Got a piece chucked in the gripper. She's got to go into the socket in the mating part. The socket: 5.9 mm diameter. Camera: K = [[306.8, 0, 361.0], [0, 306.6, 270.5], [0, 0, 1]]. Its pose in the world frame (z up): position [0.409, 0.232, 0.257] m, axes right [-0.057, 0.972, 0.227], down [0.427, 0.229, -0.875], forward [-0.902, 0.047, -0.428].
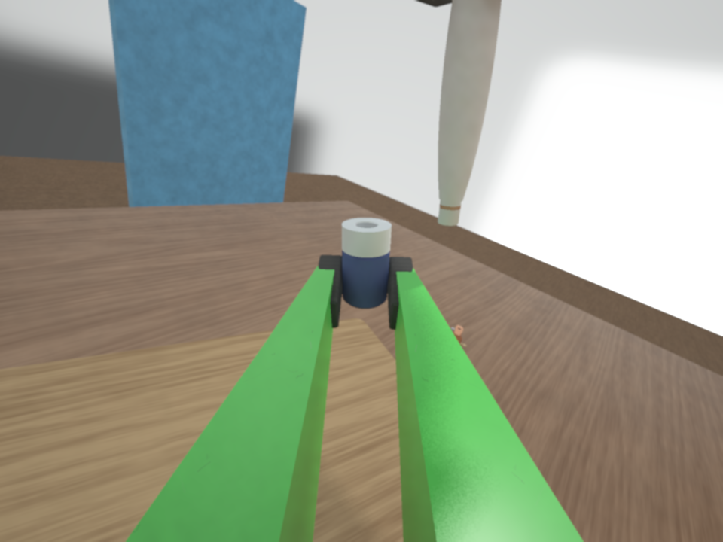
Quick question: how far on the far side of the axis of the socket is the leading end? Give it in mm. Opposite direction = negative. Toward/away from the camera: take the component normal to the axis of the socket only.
-3
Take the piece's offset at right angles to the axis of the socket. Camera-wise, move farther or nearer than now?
Farther
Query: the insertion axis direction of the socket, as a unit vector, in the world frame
[0.00, 0.21, -0.98]
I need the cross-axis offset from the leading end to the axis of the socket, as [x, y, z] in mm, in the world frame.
[-4.6, -20.7, -4.4]
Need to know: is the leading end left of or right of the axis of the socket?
Right
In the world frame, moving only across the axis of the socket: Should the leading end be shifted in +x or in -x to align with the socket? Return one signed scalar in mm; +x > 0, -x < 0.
-5
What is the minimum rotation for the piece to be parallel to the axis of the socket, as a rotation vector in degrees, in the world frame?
[-1, 1, 0]
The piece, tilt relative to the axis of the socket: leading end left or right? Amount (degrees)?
Right, 1°
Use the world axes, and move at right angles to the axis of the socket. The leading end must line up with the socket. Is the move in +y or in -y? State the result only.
-y
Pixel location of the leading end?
[447, 223]
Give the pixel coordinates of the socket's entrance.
[366, 224]
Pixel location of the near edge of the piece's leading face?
[448, 225]
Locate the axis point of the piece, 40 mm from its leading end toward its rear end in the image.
[472, 32]
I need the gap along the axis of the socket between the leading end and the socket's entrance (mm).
3 mm
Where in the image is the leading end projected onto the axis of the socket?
[366, 215]
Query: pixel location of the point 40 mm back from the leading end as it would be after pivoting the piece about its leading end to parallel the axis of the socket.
[475, 31]
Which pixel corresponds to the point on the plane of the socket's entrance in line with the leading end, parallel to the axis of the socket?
[446, 232]
